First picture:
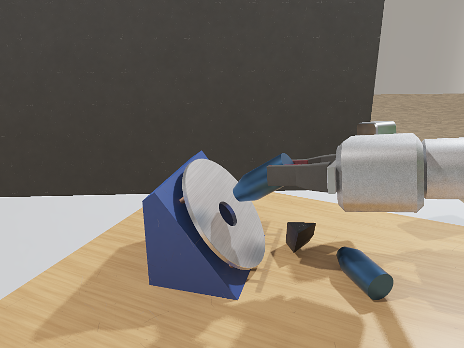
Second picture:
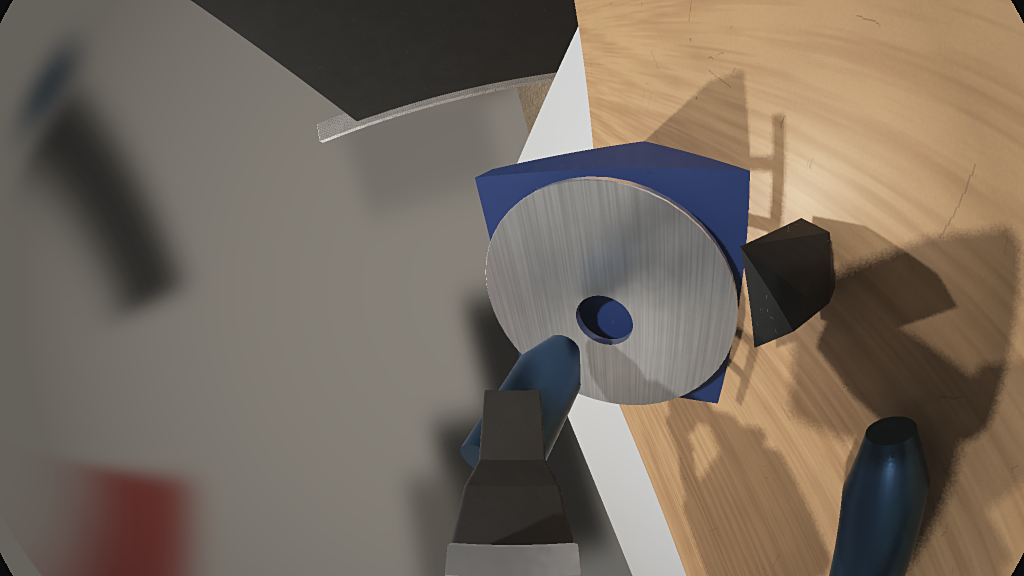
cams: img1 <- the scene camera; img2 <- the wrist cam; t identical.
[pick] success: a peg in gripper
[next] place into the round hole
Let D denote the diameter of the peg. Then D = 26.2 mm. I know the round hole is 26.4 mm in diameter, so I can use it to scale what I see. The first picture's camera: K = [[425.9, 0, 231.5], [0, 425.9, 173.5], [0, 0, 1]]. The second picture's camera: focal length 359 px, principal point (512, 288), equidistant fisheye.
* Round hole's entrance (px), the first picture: (227, 213)
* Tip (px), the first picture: (237, 194)
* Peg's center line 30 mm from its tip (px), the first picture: (263, 180)
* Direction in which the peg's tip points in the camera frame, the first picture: [-0.77, 0.45, 0.46]
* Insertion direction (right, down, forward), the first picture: [-0.76, 0.49, 0.42]
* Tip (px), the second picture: (562, 348)
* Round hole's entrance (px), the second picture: (603, 321)
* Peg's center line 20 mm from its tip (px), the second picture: (543, 384)
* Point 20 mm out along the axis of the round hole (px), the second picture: (588, 350)
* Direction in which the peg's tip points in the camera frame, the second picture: [0.45, -0.56, 0.70]
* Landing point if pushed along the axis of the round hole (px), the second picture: (580, 319)
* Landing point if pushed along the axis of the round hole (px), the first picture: (221, 204)

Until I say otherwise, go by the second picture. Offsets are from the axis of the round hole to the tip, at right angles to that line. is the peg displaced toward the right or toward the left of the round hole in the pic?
toward the left

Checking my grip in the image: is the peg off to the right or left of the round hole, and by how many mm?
Left, 9.5 mm

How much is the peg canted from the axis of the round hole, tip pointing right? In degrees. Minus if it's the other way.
-3

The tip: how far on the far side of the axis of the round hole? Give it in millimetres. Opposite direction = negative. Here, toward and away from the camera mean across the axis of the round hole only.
5.6

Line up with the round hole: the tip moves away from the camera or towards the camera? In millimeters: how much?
Towards, 5.6 mm

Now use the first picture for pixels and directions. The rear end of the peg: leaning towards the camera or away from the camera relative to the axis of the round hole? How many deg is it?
Towards, 3 degrees

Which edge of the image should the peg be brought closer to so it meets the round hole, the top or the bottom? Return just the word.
bottom

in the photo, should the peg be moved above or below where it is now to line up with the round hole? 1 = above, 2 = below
2
